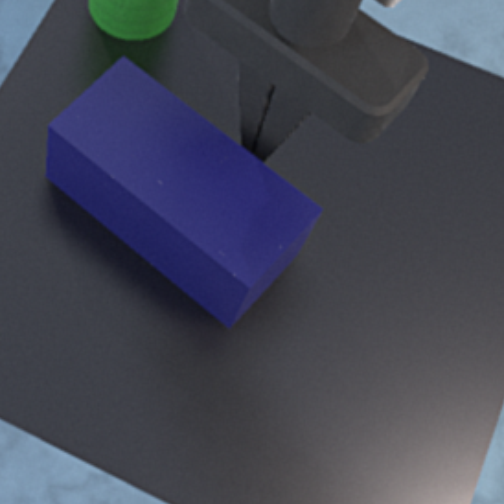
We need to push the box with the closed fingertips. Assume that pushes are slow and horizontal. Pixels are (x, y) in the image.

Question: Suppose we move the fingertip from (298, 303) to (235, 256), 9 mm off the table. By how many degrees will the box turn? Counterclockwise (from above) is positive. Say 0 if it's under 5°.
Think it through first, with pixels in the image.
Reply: In the image, it goes mostly left.
The center of mass is at (176, 191). Projected to the push's height, it's at (171, 208).
The push's line passes through the center of mass.
Pushing left, through the center of mass, slides it with almost no turn.
Answer: 0
